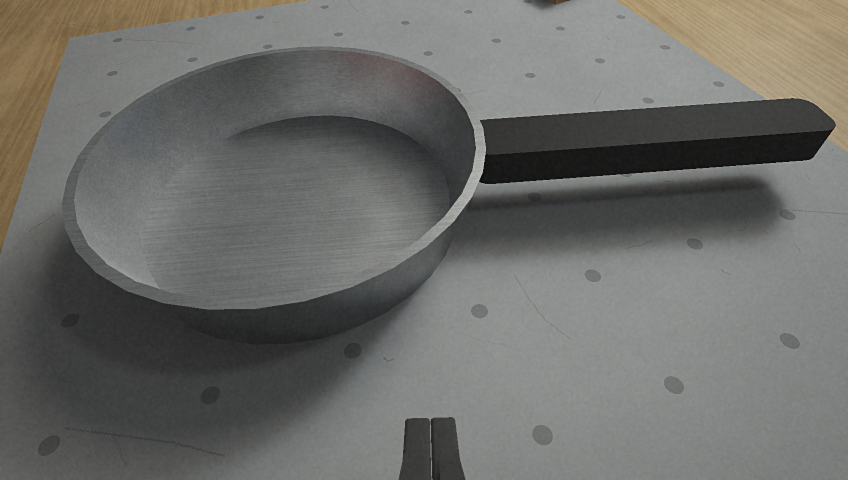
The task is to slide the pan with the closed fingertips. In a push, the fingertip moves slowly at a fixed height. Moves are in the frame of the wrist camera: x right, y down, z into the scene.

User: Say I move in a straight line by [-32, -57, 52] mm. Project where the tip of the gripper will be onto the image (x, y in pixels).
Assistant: [330, 204]

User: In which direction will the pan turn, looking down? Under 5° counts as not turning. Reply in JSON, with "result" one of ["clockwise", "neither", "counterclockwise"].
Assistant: {"result": "neither"}
